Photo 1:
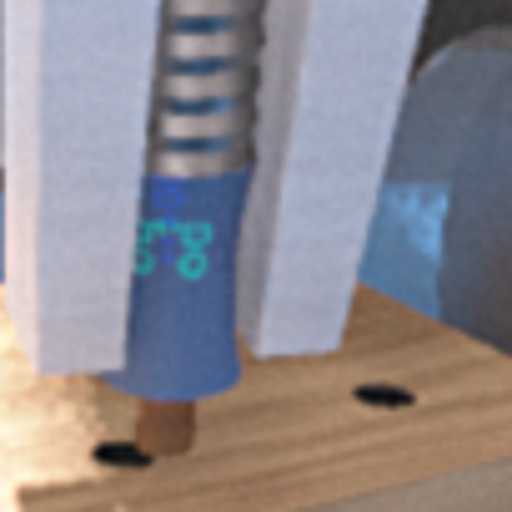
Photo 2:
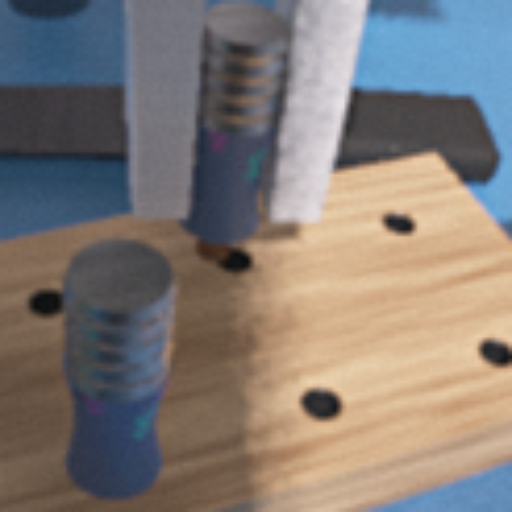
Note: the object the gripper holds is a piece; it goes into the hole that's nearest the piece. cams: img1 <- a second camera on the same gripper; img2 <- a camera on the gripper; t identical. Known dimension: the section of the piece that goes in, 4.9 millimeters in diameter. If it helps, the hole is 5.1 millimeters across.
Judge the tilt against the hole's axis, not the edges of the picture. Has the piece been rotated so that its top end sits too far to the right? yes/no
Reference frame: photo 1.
no
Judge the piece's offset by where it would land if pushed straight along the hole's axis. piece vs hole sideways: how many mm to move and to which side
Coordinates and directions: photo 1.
3.3 mm, left
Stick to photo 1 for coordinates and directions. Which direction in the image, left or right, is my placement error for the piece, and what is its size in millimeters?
Right, 3.3 mm
